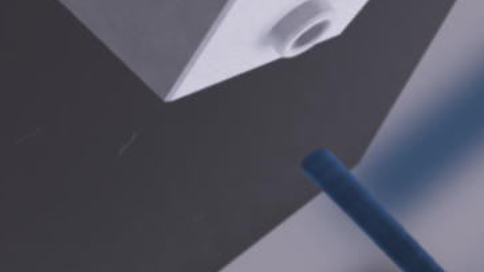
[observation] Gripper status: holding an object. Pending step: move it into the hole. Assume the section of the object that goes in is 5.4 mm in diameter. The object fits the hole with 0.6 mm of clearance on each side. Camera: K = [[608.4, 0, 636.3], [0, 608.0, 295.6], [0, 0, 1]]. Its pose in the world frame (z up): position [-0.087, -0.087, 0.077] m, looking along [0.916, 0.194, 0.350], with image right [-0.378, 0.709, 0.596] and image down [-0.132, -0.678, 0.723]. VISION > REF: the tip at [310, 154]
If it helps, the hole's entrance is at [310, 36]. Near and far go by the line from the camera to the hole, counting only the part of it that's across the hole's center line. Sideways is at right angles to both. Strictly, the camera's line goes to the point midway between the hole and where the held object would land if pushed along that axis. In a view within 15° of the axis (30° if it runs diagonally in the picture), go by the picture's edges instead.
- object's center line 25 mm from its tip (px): [419, 266]
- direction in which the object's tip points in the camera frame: [-0.60, -0.72, -0.35]
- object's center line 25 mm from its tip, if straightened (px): [419, 266]
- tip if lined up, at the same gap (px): [364, 95]
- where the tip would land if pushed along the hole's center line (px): [261, 104]
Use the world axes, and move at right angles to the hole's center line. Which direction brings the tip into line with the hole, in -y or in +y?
+y
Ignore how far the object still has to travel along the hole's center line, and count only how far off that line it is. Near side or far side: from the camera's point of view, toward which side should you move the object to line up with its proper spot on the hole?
Near side
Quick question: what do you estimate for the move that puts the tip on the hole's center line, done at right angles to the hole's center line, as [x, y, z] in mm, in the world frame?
[-15.1, 11.8, 0.0]
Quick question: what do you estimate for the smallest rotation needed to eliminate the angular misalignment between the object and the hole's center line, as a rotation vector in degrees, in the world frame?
[0, 0, 0]
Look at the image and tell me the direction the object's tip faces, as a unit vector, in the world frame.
[0.00, 0.00, -1.00]
